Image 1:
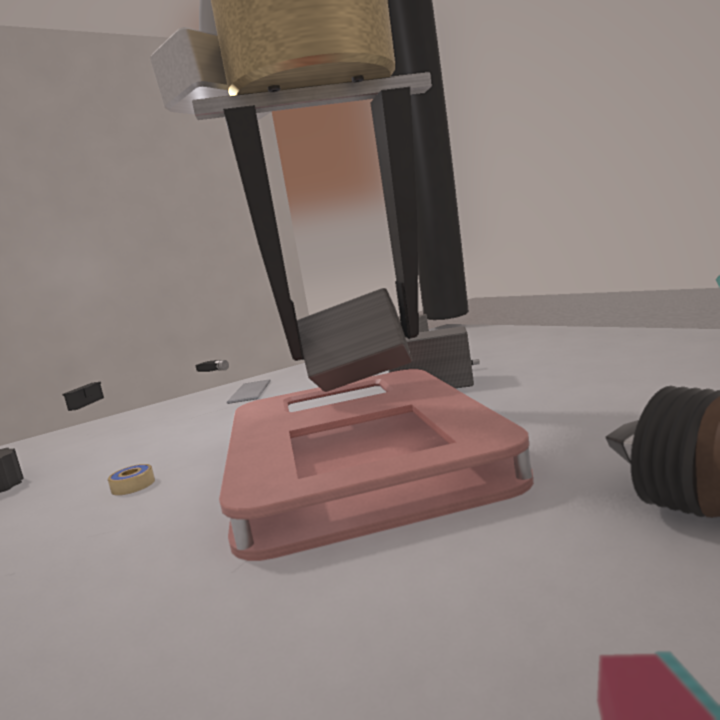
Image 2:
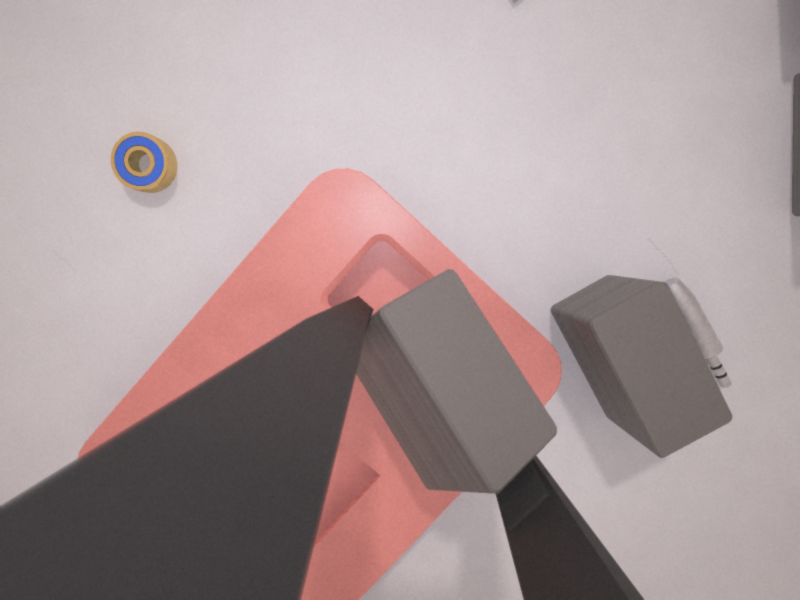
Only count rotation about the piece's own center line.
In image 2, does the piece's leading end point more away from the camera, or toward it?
Away

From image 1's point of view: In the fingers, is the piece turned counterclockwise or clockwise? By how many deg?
19° counterclockwise
